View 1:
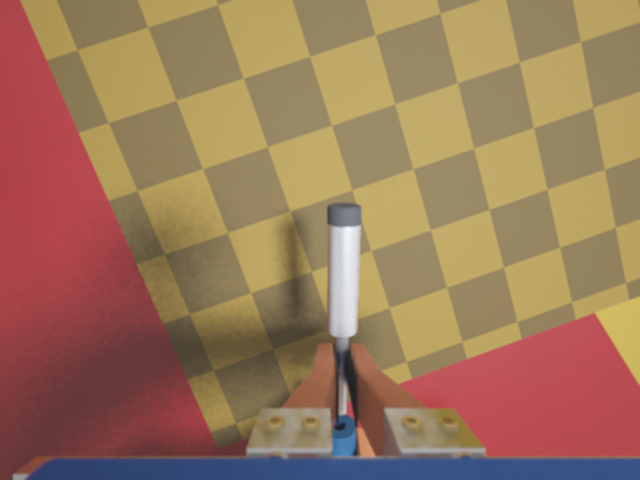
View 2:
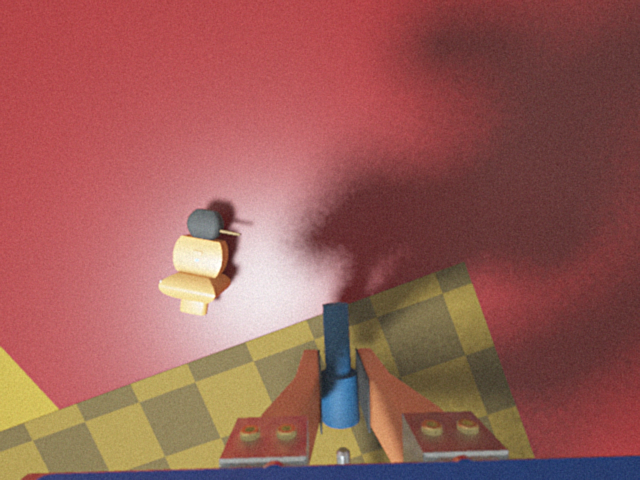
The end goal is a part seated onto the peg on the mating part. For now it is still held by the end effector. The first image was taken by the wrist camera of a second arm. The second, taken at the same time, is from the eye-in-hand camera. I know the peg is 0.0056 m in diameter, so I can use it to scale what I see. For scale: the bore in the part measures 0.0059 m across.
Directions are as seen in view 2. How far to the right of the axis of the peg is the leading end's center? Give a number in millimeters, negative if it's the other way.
-0.1
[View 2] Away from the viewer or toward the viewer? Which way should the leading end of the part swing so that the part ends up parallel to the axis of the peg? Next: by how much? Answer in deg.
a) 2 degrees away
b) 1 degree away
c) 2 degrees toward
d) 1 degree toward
a
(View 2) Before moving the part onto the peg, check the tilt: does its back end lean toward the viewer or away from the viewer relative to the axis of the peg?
away
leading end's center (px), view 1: [339, 425]
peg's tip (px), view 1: [340, 412]
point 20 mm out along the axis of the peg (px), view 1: [339, 448]
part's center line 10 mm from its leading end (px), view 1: [338, 442]
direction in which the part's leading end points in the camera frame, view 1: [0.00, -0.95, -0.30]
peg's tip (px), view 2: [343, 449]
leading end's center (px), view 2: [341, 419]
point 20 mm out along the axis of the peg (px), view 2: [340, 399]
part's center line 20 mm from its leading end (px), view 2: [338, 369]
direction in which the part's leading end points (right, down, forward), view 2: [0.05, 1.00, -0.04]
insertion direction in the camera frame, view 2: [0.06, 1.00, -0.01]
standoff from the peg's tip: 10.4 mm
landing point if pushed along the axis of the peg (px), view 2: [342, 444]
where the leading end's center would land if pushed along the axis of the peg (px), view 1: [339, 406]
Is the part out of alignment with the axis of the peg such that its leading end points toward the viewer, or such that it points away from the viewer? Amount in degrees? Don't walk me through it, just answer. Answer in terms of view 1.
2 degrees toward
